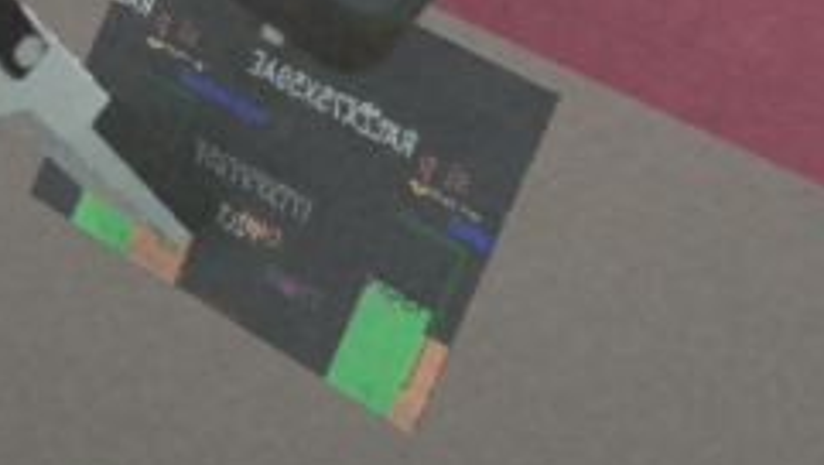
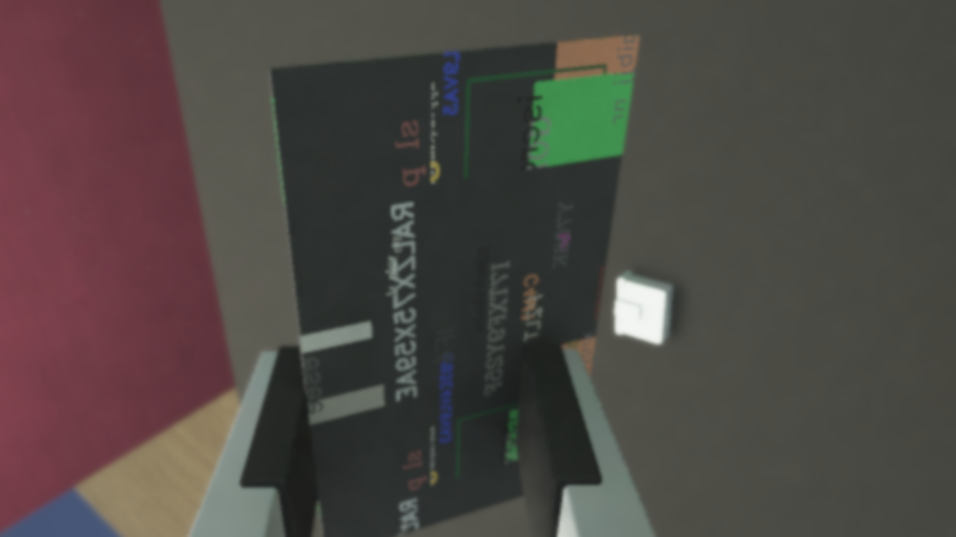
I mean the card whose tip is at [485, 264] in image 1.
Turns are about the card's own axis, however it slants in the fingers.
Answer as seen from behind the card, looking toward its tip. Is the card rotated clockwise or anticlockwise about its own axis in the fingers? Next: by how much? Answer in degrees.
Clockwise, 23°

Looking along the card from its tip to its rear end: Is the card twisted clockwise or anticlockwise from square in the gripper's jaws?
Anticlockwise
